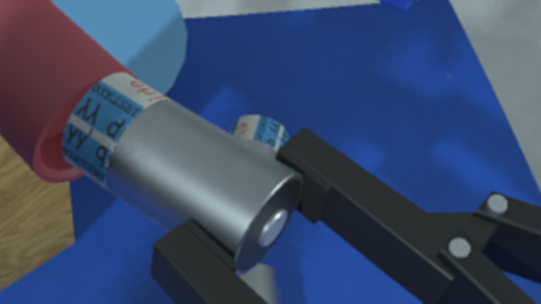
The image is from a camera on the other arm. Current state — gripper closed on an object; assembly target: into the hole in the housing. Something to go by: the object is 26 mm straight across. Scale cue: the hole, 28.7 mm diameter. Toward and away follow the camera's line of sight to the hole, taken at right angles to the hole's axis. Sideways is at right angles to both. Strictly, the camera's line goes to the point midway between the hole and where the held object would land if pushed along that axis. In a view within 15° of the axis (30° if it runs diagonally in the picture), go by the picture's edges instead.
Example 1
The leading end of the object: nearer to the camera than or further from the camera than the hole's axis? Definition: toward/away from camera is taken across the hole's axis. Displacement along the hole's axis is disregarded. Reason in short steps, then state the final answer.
Tip at [99, 119], hole at [90, 130]
Gap along the axis ≈ 3.3 mm
Pushed straight in, it lands at [91, 111]
Its miss has a component of 12.9 px nearer to the camera
Scale that way ≈ 2.04 px/mm
Offset = 12.9 / 2.04 = 6.3 mm
=> nearer

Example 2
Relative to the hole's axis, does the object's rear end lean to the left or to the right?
right
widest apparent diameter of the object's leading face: 107 px
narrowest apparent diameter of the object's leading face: 52 px
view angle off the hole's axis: 60°
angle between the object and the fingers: 9°
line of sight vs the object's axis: 61°
